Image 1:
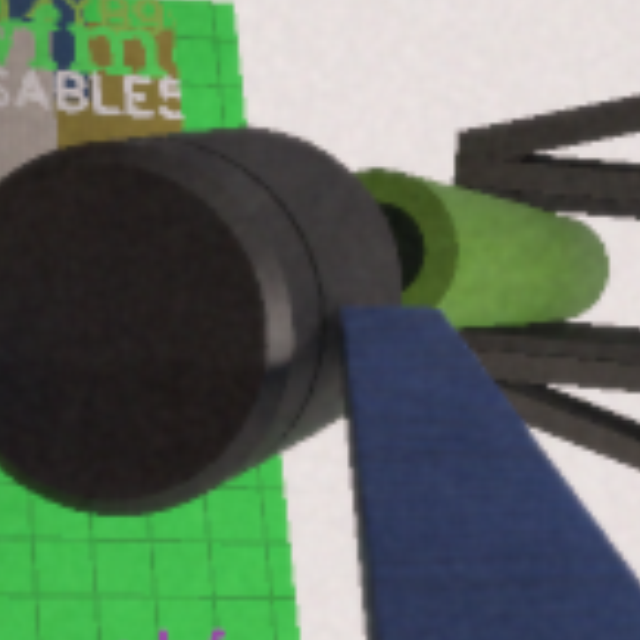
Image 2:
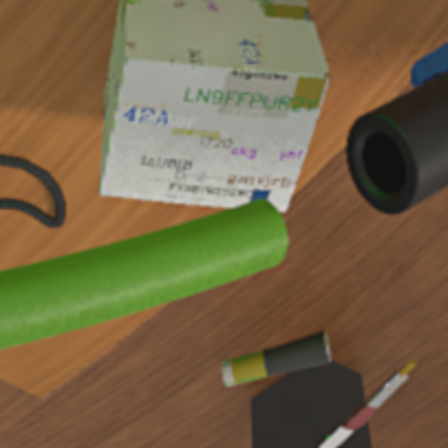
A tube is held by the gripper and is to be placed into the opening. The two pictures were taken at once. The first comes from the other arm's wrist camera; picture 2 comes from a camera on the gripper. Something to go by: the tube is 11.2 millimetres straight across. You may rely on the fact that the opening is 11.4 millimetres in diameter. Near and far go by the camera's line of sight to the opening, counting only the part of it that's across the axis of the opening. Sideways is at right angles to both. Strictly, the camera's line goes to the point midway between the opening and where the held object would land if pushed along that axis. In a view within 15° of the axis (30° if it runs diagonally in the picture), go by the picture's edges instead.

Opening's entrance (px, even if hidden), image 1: [246, 288]
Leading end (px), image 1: [376, 250]
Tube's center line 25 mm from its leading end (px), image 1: [434, 256]
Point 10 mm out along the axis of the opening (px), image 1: [290, 274]
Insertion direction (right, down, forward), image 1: [-0.25, 0.14, -0.96]
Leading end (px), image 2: [266, 232]
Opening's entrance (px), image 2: [379, 165]
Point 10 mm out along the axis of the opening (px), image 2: [338, 187]
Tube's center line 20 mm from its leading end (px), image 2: [159, 267]
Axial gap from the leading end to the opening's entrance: 27 mm
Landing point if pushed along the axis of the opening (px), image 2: [385, 171]
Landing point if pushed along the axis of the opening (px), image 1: [271, 284]
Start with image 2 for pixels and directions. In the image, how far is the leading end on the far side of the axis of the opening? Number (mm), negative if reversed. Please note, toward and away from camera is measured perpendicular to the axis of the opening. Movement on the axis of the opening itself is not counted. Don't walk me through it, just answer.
-1
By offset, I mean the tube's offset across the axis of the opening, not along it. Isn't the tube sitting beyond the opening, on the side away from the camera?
No
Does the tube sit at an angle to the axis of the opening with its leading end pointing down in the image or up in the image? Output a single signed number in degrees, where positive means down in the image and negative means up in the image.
5
